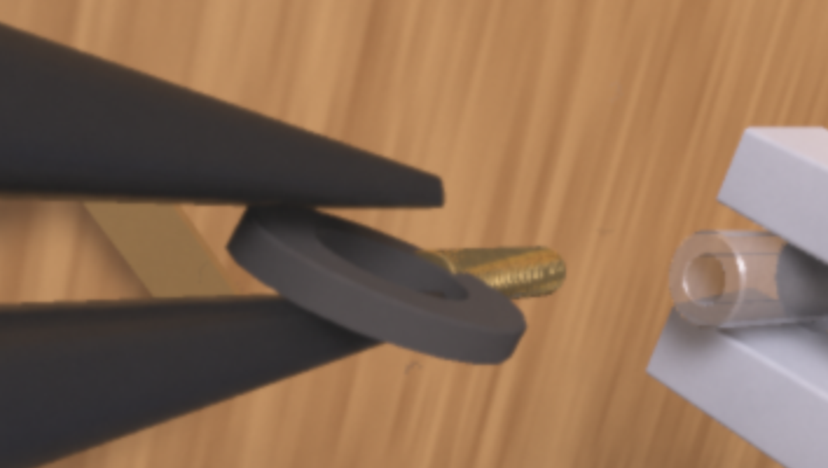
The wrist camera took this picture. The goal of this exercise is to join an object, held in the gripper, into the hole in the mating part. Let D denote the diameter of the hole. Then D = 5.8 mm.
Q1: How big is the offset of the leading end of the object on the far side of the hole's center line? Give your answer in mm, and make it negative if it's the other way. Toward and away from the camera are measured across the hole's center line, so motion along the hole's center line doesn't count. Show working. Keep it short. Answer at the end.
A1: Tip at (542, 271), hole at (704, 279)
Gap along the axis ≈ 22.2 mm
Pushed straight in, it lands at (698, 268)
Its miss has a component of 5.8 px to the far side
Scale that way ≈ 6.87 px/mm
Offset = 5.8 / 6.87 = 0.8 mm
Answer: 0.8
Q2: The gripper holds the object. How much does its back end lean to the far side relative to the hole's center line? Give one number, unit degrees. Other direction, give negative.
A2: -28
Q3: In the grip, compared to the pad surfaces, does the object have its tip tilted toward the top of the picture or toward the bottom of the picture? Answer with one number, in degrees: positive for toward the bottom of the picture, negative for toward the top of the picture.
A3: -1
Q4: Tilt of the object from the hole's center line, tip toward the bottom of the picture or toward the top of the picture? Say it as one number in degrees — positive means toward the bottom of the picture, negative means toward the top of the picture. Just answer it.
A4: -1
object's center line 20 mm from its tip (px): (458, 277)
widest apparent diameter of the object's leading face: 49 px
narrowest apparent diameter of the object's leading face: 48 px
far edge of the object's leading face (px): (517, 272)
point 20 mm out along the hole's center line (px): (566, 283)
